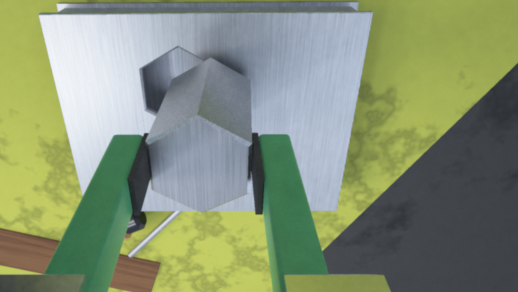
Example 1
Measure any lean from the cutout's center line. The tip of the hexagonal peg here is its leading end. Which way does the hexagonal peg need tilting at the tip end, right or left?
Left
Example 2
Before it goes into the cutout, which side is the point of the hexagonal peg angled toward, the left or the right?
It's angled toward the right.
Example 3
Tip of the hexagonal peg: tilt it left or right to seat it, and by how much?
Left by 3°
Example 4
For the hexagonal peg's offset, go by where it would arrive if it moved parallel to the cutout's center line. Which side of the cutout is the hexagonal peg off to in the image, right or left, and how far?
Right, 15.5 mm
